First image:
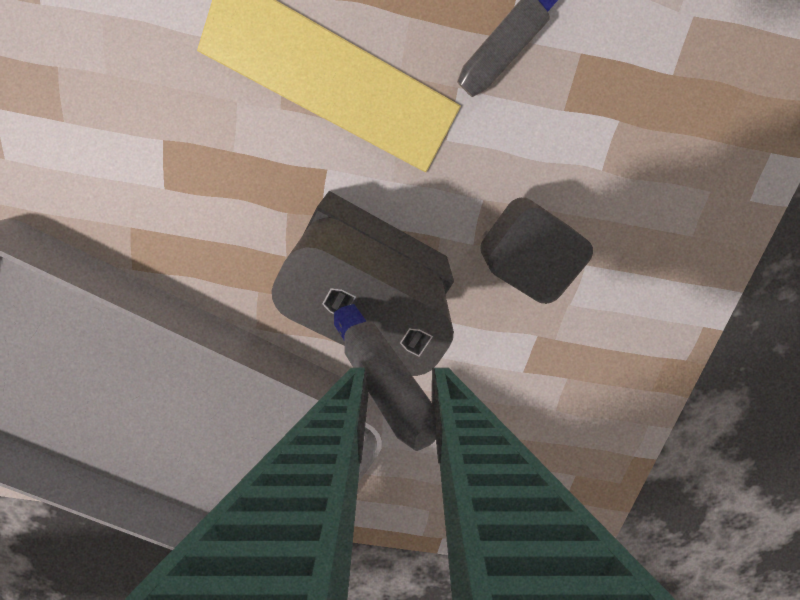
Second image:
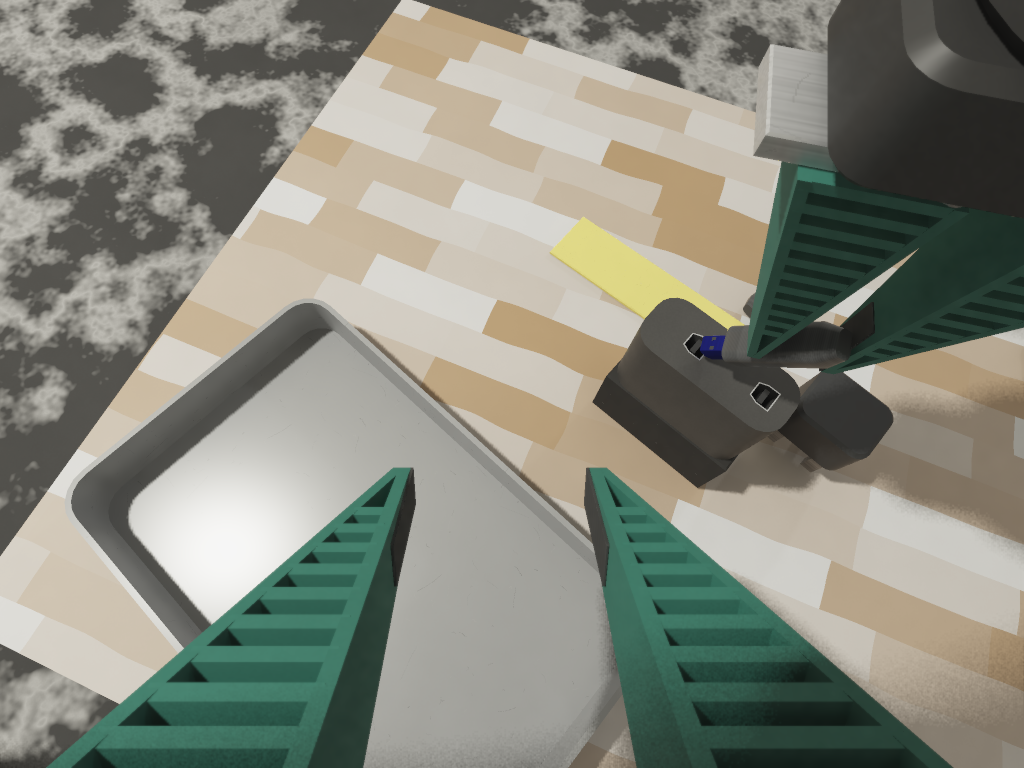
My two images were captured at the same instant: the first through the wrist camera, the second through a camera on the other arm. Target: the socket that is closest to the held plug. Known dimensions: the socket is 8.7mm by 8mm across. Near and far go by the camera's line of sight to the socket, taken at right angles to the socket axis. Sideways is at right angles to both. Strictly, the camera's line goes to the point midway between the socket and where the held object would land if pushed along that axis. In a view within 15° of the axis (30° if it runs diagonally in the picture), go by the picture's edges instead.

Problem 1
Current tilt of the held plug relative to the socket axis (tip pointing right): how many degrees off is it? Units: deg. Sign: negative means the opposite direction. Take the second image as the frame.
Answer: -34
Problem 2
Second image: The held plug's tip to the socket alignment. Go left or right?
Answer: Left
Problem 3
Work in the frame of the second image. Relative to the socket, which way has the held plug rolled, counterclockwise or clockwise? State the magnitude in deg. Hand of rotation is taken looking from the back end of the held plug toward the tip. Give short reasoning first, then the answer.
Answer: Across its tip, its midline runs from (705, 356) to (710, 336)
Matched to the socket, that would run from (701, 353) to (713, 339)
So it's rolled about 30° counterclockwise
Answer: Counterclockwise, 30°
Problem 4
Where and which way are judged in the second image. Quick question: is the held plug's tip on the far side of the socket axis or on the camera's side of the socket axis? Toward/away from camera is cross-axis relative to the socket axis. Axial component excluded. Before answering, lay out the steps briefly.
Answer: The second image: tip at (707, 346), socket at (697, 345)
The first image: tip at (343, 315), socket at (338, 302)
Let g be the gap along the axis, d the offset away from the second image's camera, and s the offset to the right in the second image
s ≈ 3.3 mm
In the second image it looks 1.9 mm out along the axis: 0.54 g + 0.84 d - 0.01 s = 1.9
In the first image it looks 3.7 mm out along the axis: 0.42 g - 0.89 d + 0.17 s = 3.7
Solving: g = 5.2 mm, d = -1.1 mm
Answer: Camera's side
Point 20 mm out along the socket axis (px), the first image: (330, 328)
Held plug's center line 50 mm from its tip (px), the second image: (834, 344)
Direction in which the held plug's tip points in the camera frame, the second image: [-0.45, -0.05, 0.89]
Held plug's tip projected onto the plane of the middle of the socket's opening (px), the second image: (702, 352)
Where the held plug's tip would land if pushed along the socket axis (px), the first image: (345, 308)
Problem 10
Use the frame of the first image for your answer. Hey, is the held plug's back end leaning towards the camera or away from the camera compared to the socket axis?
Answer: Away
